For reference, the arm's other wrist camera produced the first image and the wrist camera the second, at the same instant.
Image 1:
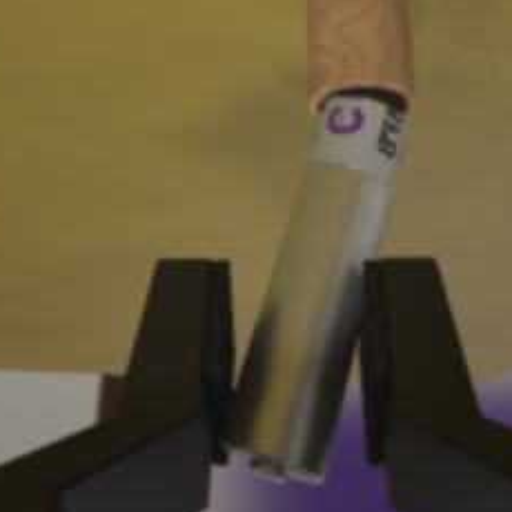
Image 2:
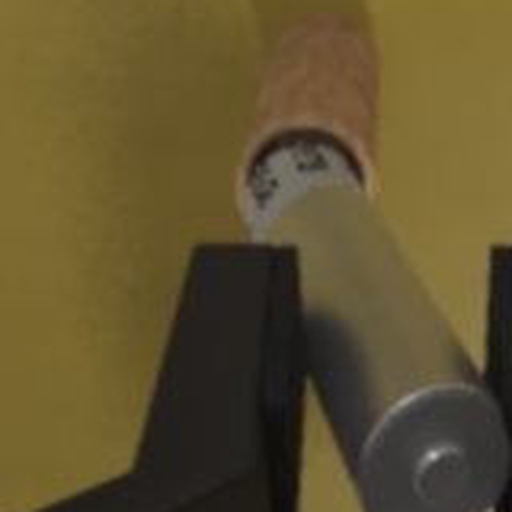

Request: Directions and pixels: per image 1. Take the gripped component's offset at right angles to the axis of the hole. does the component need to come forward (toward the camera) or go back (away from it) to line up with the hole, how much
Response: back, 1 mm

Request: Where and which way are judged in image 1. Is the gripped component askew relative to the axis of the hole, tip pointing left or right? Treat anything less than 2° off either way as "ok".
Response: Right

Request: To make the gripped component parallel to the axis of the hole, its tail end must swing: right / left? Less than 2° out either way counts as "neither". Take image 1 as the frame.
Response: Right

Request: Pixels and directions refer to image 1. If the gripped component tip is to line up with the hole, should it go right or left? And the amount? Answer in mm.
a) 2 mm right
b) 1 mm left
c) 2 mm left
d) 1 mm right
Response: b

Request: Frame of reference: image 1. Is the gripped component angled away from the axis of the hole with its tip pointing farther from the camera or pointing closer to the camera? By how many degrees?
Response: Farther, 3°

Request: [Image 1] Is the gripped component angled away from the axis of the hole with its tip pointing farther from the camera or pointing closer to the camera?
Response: Farther
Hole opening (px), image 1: (362, 106)
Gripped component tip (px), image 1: (367, 116)
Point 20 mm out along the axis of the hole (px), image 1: (370, 230)
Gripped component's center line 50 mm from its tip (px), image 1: (269, 464)
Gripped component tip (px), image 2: (299, 198)
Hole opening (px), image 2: (305, 185)
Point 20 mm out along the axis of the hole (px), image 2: (292, 266)
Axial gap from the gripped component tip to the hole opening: 2 mm
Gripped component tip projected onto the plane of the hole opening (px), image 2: (301, 190)
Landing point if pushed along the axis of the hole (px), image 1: (366, 104)
